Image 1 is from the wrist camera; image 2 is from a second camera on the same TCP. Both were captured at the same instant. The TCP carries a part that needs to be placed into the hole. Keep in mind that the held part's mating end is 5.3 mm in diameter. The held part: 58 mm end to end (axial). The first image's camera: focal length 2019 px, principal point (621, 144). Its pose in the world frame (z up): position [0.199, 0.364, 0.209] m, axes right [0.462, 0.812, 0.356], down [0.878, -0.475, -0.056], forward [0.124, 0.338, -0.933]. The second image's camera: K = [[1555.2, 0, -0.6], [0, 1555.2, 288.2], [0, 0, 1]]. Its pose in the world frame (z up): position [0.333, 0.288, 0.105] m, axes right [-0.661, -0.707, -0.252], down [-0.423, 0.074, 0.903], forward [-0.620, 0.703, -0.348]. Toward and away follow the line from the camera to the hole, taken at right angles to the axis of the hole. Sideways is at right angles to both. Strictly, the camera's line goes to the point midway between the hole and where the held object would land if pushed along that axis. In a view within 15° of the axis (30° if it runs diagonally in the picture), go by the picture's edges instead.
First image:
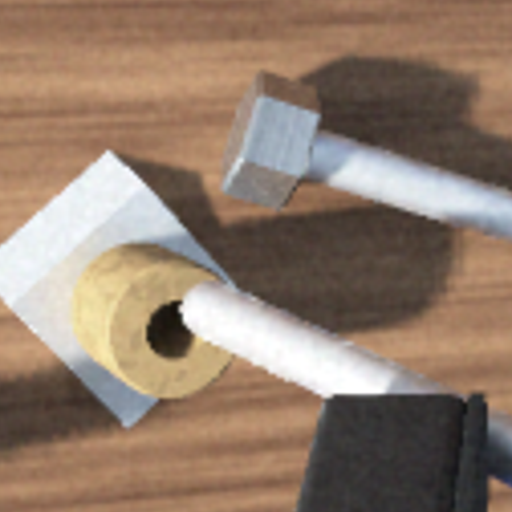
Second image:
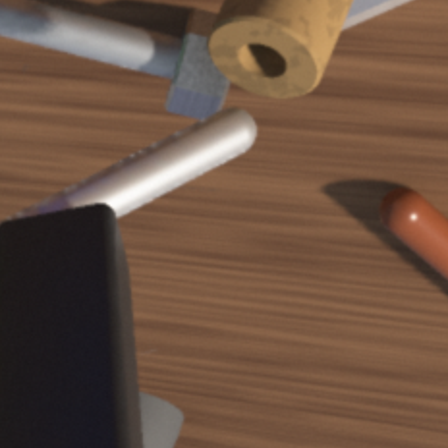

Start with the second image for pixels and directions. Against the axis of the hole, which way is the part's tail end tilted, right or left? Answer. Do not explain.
Left

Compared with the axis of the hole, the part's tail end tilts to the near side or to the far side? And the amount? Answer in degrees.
5° to the near side

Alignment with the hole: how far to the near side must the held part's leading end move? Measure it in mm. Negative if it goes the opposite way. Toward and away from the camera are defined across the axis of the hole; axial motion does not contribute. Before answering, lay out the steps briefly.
The second image: tip at (250, 122), hole at (262, 60)
The first image: tip at (190, 299), hole at (175, 330)
Let g be the gap along the axis, d the offset away from the second image's camera, and s the offset to the right in the second image
s ≈ 1.4 mm
In the second image it looks 6.6 mm out along the axis: 0.8 g + 0.6 d = 6.6
In the first image it looks -3.1 mm across the axis (down is positive): -0.97 d + 0.25 s = -3.1
Solving: g = 5.6 mm, d = 3.6 mm
So: 3.6

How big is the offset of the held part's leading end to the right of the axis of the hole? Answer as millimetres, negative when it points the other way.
1.4
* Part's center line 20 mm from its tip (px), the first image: (356, 378)
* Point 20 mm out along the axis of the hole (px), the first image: (240, 369)
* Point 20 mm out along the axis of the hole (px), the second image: (199, 204)
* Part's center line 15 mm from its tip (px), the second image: (141, 177)
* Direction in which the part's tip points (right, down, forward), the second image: [0.83, -0.43, 0.36]
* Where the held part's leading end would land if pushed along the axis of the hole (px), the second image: (266, 83)
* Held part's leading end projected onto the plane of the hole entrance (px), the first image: (173, 290)
